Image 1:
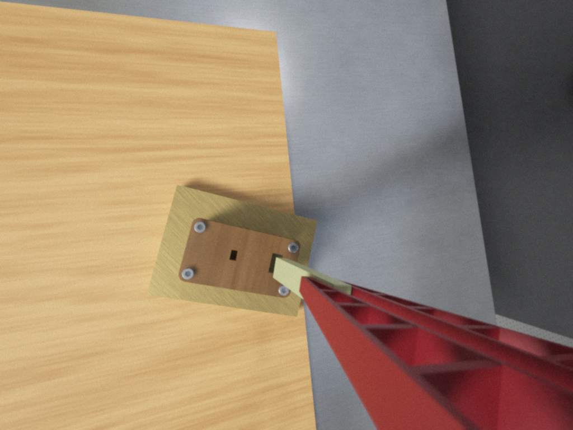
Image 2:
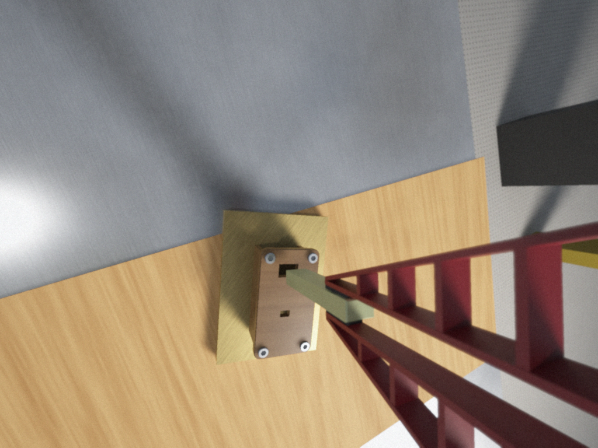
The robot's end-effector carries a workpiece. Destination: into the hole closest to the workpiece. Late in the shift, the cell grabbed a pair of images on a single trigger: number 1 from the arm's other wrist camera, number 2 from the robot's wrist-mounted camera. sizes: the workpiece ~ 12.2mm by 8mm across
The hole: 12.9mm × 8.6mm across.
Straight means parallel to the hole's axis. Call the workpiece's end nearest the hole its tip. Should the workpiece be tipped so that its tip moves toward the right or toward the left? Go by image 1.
Its tip should move toward the right.

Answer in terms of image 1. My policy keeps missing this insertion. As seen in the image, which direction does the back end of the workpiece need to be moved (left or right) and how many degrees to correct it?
Left, 7 degrees

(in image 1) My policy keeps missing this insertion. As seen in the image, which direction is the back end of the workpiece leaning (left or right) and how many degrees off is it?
Right, 7 degrees
